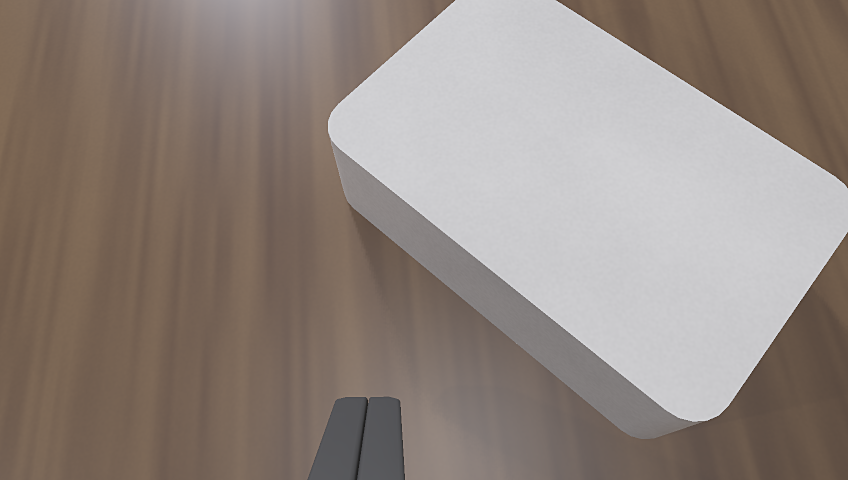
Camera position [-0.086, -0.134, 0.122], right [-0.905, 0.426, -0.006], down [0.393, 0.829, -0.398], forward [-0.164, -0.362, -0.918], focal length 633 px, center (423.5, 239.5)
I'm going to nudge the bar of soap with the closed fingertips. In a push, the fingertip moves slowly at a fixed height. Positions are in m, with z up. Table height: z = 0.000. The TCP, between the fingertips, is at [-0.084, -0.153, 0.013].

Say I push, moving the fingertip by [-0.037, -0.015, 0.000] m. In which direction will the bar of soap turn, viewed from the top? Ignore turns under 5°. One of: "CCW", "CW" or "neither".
neither

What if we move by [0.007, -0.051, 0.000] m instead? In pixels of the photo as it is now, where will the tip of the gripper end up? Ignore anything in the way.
[231, 182]
